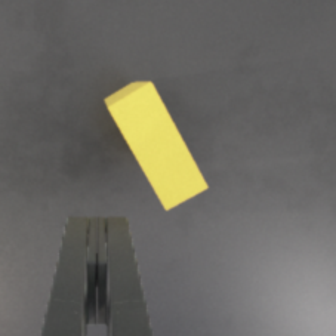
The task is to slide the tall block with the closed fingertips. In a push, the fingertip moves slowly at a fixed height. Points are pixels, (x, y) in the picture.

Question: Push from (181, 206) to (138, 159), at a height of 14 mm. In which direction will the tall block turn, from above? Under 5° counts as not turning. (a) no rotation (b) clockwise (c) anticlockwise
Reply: b
